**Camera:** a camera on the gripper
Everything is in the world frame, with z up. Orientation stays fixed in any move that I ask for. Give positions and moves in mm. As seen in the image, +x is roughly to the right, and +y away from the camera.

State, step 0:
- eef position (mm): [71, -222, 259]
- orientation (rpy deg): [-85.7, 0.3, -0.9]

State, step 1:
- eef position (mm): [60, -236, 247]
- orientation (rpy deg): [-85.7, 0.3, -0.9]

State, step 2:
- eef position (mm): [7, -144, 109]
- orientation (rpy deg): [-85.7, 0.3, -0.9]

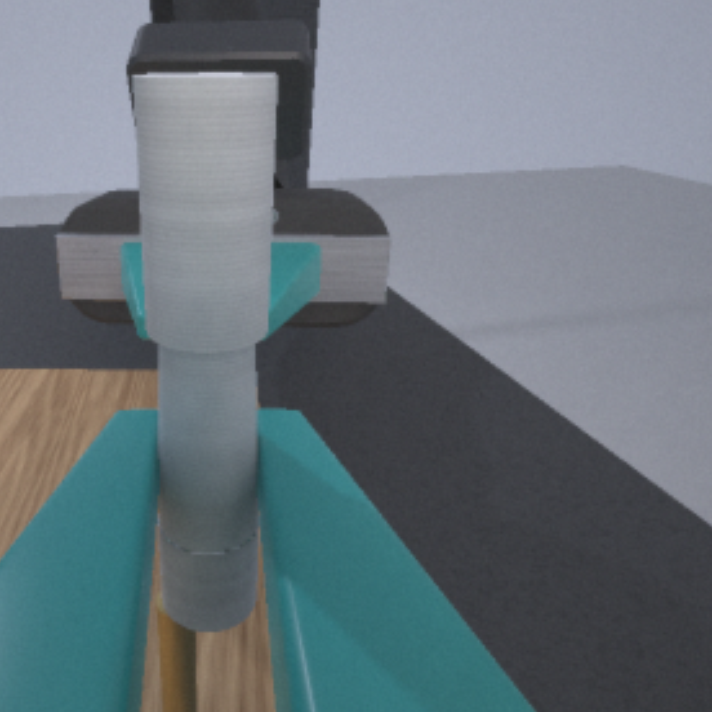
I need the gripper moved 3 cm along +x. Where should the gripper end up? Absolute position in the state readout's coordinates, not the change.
[37, -144, 109]
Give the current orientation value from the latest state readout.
[-85.7, 0.3, -0.9]
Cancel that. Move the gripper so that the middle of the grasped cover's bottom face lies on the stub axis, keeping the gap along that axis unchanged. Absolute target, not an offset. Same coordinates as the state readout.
[3, -144, 109]
